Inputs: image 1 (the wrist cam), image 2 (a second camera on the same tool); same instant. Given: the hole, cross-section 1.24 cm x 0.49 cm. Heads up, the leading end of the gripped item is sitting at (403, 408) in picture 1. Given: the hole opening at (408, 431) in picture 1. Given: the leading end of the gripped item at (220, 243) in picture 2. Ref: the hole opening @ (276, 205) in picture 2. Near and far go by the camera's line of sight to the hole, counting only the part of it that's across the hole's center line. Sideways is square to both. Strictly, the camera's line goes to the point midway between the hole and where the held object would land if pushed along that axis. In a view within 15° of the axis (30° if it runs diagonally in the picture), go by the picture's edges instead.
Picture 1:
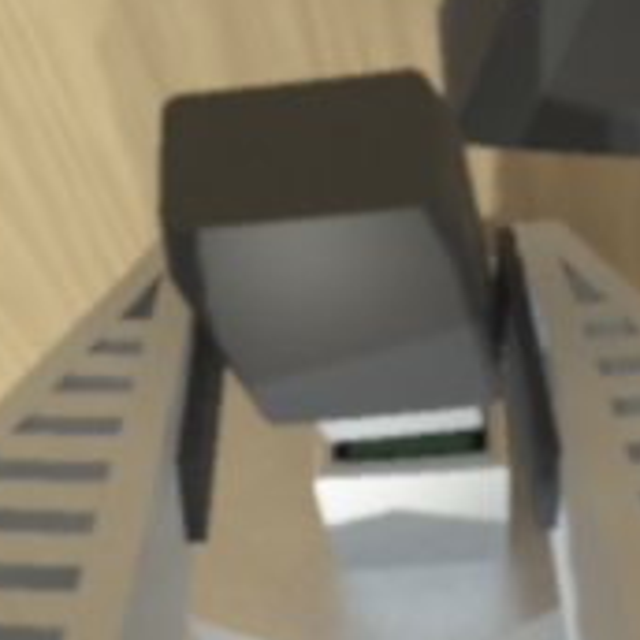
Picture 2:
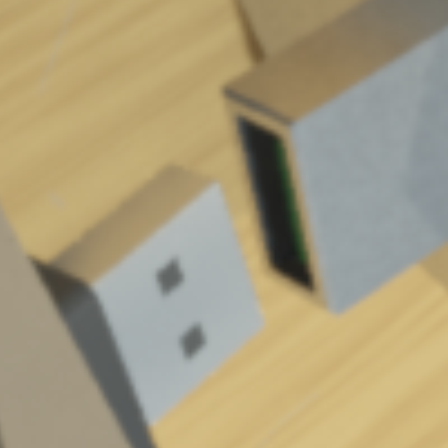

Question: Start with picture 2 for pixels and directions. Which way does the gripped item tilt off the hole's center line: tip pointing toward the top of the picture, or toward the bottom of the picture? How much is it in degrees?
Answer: up, 8°
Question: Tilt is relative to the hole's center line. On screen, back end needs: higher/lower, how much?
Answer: Higher, 8°
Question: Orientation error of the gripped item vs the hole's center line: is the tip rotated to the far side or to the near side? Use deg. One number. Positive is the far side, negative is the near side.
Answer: 2
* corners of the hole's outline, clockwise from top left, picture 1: (329, 409), (485, 398), (490, 453), (330, 464)
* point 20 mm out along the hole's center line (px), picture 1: (394, 314)
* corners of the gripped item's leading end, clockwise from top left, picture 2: (169, 159), (220, 179), (268, 325), (219, 303)
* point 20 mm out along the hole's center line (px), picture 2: (19, 363)
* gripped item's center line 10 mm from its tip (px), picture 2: (107, 340)
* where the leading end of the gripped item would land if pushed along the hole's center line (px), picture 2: (277, 207)
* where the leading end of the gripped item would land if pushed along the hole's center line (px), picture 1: (406, 432)
